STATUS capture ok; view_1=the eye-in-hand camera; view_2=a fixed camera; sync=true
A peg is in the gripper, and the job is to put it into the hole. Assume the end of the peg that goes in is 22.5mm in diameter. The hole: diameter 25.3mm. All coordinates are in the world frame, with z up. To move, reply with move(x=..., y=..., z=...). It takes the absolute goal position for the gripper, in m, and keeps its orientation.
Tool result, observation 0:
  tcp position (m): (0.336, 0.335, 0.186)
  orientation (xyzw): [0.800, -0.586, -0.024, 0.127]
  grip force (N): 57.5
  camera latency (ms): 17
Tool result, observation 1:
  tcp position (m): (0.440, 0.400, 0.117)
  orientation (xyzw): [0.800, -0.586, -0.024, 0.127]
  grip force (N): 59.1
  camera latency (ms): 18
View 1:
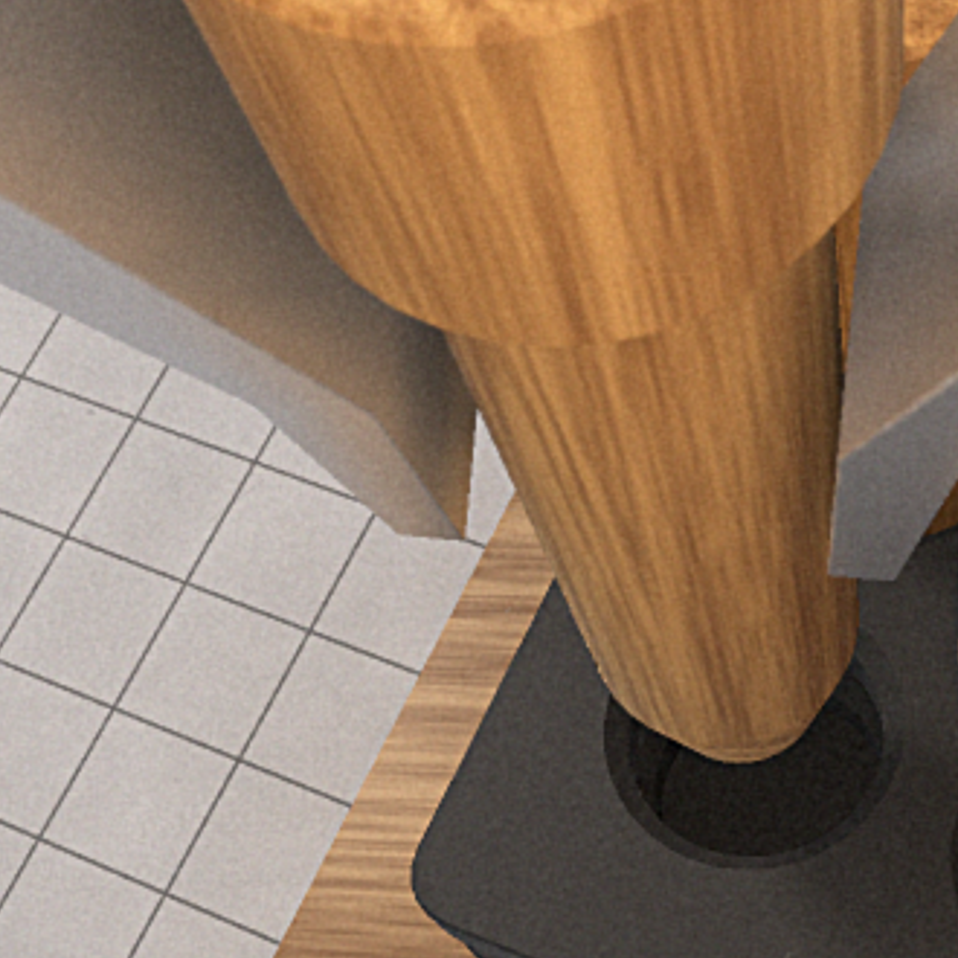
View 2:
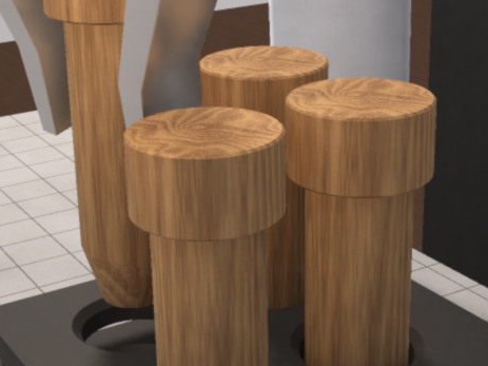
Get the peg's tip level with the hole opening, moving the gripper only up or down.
move(x=0.440, y=0.400, z=0.110)
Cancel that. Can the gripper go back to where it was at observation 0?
move(x=0.336, y=0.335, z=0.186)
